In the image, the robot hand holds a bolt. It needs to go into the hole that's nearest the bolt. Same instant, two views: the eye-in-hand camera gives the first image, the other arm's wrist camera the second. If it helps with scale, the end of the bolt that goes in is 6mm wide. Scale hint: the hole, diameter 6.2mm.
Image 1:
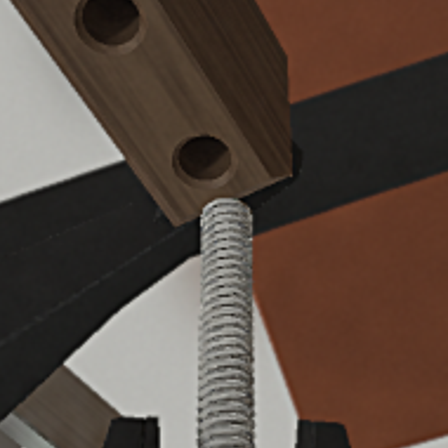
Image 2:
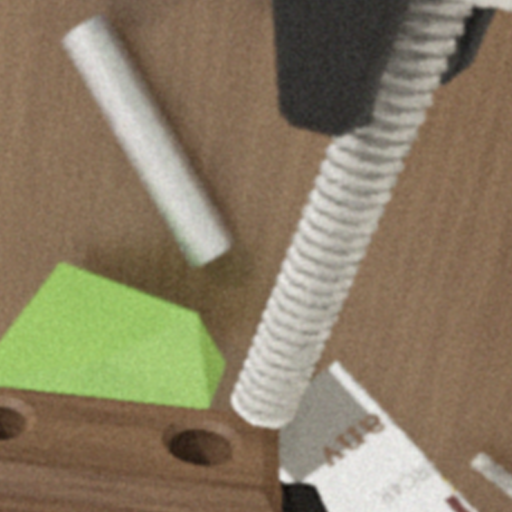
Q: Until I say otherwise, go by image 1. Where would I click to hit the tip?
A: [226, 213]
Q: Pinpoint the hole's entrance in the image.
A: [204, 162]
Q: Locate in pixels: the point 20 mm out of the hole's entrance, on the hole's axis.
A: [198, 270]
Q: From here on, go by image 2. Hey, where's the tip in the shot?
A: [261, 408]
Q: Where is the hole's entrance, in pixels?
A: [202, 441]
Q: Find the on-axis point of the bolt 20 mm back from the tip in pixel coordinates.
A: [339, 220]
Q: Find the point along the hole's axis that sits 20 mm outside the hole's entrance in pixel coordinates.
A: [226, 247]
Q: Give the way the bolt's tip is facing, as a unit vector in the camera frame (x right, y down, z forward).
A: [-0.20, 0.76, 0.62]
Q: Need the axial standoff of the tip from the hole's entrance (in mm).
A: 4.3 mm
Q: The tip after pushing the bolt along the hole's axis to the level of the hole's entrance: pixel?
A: [255, 446]
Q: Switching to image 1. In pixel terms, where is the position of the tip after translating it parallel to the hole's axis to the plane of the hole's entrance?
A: [227, 192]
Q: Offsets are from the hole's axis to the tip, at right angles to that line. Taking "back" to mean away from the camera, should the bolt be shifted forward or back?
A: forward
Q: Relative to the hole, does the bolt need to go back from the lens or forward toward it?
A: Forward toward the lens, 4.2 mm.
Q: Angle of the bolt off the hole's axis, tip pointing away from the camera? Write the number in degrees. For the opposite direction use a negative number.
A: -11
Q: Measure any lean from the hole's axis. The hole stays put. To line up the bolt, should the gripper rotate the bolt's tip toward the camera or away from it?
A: Rotate the tip 11° away from the camera.
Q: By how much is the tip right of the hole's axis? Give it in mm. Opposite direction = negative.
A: +2.9
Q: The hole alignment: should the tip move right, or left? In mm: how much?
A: left, 2.9 mm
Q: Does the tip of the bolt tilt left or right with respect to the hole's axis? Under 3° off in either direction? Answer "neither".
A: neither
